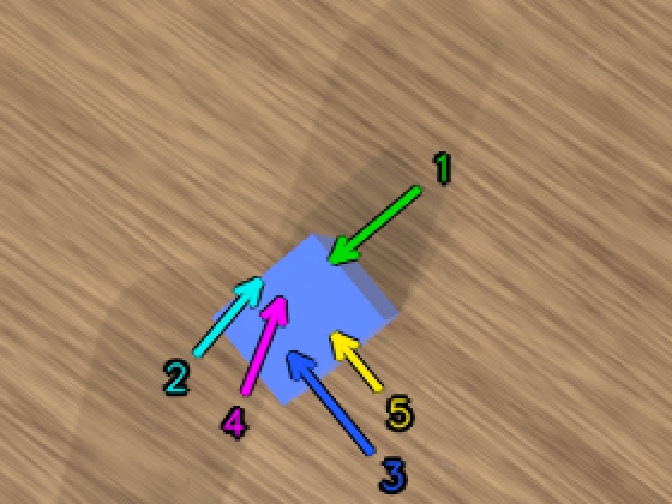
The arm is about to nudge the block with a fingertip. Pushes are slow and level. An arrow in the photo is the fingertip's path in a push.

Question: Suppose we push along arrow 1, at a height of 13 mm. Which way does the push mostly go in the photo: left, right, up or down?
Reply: left

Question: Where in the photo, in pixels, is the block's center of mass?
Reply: (312, 315)

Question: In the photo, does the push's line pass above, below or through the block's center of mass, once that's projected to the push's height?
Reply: Above it

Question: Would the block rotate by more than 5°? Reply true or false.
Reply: true
